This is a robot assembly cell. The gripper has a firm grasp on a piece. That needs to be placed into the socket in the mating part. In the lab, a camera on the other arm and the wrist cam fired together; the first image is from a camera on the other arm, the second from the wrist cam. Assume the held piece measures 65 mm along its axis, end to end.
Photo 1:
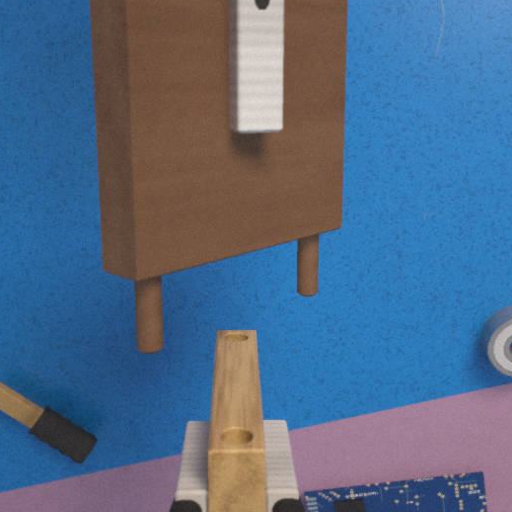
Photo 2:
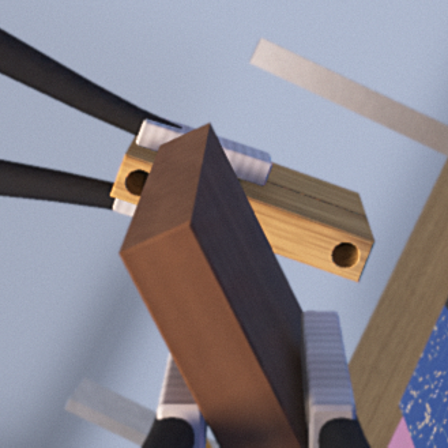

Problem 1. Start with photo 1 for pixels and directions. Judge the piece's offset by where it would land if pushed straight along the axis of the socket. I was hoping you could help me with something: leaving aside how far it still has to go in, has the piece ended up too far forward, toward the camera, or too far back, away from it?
back
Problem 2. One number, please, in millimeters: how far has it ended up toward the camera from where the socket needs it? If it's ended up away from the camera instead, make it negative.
-2.6 mm
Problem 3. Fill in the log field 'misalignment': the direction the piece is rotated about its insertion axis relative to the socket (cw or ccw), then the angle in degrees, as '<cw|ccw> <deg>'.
cw 45
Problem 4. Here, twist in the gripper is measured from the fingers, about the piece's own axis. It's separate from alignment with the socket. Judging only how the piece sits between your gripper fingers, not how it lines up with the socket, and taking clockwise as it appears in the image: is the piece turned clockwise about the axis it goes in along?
No
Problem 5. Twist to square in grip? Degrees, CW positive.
+26°
